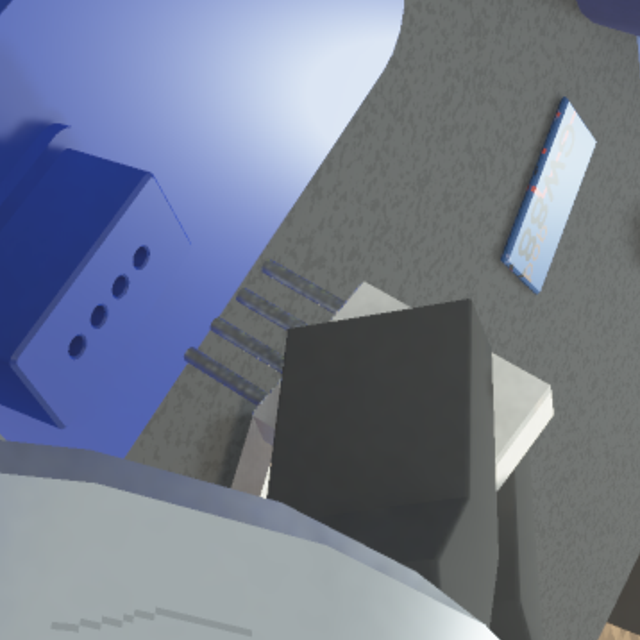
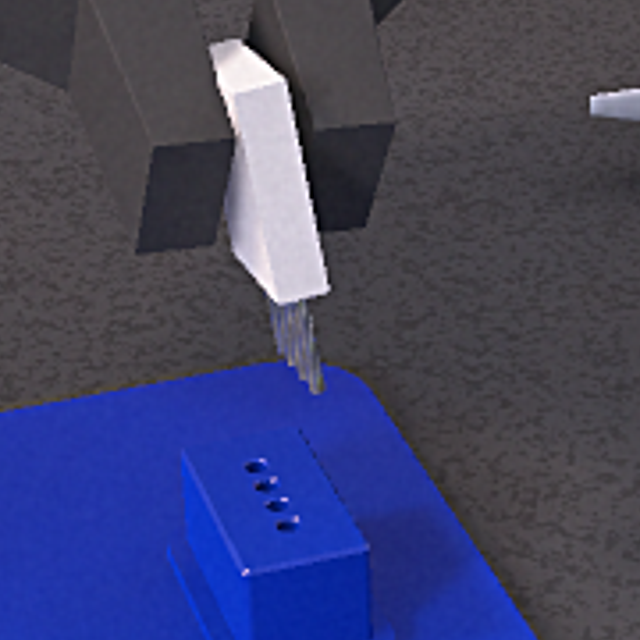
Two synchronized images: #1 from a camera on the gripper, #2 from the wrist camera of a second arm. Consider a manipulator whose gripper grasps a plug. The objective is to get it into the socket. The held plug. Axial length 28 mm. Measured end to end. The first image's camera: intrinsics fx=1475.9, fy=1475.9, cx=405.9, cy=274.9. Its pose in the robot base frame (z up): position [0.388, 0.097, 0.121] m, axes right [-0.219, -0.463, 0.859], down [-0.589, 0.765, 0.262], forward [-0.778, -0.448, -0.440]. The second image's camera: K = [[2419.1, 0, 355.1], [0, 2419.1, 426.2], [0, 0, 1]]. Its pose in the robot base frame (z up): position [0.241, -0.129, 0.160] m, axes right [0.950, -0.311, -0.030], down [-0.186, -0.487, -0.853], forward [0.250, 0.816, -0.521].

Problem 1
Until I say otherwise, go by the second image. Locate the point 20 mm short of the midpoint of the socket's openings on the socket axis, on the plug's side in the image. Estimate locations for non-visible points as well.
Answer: (260, 301)
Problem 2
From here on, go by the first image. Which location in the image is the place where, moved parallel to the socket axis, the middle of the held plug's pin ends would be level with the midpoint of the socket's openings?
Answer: (108, 268)
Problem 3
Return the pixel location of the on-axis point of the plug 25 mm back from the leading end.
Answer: (465, 450)
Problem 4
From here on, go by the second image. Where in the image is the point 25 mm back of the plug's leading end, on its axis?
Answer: (243, 101)
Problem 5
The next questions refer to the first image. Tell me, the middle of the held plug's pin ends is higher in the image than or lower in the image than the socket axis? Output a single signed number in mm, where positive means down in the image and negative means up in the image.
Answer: -2.8
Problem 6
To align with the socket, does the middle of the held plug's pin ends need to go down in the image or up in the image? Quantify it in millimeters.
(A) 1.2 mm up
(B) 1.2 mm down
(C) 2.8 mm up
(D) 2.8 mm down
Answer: D
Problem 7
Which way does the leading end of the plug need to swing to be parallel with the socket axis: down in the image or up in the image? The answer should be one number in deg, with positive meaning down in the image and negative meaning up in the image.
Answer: 11
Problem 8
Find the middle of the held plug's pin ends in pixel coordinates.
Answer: (228, 309)
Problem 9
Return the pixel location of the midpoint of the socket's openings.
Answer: (110, 301)
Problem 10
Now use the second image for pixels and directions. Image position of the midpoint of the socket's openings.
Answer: (271, 494)
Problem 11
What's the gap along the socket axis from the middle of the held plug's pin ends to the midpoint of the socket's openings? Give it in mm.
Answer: 13.4 mm
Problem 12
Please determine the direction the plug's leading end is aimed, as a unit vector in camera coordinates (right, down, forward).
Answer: [0.18, 0.89, 0.42]
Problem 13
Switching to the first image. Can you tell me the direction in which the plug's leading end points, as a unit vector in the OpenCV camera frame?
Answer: [-0.80, -0.44, 0.41]
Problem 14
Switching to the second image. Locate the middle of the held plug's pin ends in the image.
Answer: (301, 370)
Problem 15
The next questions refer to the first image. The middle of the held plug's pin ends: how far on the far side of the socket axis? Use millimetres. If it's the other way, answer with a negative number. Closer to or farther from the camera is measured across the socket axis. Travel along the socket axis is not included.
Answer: -1.9
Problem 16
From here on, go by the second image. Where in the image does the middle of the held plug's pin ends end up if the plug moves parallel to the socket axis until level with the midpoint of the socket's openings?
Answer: (307, 497)
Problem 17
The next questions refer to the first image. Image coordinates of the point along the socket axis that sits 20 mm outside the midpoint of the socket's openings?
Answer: (291, 364)
